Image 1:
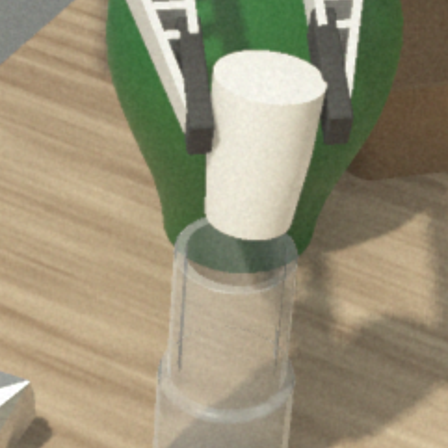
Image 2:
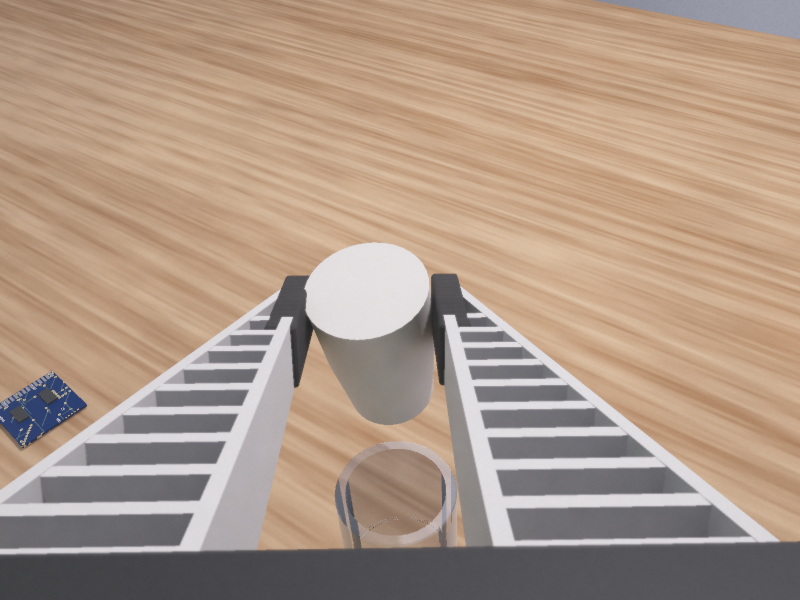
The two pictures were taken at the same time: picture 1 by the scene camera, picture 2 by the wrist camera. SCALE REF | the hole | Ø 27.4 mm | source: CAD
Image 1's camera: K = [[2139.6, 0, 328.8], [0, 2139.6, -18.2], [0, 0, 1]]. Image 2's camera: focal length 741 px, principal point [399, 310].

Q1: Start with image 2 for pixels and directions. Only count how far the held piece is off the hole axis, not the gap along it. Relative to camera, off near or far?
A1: Far
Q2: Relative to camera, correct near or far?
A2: Near
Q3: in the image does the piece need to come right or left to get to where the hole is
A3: left
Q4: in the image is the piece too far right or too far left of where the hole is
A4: too far right
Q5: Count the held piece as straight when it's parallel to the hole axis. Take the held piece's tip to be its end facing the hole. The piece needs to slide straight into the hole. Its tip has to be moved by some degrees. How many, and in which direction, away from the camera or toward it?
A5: 7.3 degrees, toward the camera.
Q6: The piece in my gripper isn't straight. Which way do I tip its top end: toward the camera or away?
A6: Away from the camera.
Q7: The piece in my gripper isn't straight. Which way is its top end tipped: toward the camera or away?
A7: Toward the camera.
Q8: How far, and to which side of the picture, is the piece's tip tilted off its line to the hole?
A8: 5.5° to the right
